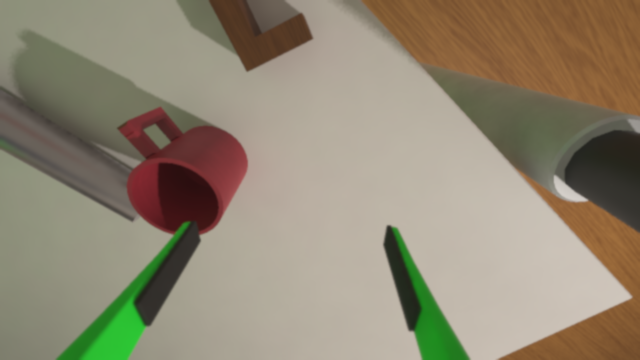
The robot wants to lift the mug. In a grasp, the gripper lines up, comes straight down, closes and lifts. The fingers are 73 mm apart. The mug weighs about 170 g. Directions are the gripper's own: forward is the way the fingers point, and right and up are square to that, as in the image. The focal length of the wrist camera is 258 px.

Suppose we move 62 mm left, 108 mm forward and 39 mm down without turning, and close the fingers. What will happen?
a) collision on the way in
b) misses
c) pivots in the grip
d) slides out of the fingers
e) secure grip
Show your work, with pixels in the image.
Open fingertips: (188, 181) and (275, 183)
Their height above the table: 54 mm
Way in: clear.
The fingers overlap it by 22 mm from their tips.
Width at the pads: 4 mm
Once gripped, the pads press on it head-on.
Weight: about 170 g
Center of mass: (195, 169), 37 mm horizontally from the middle of where it's gripped
The pads can hold that.
Answer: e

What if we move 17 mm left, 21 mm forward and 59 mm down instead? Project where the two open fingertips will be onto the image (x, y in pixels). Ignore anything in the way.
(206, 285) and (333, 288)

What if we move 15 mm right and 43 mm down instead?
(250, 302) and (403, 305)
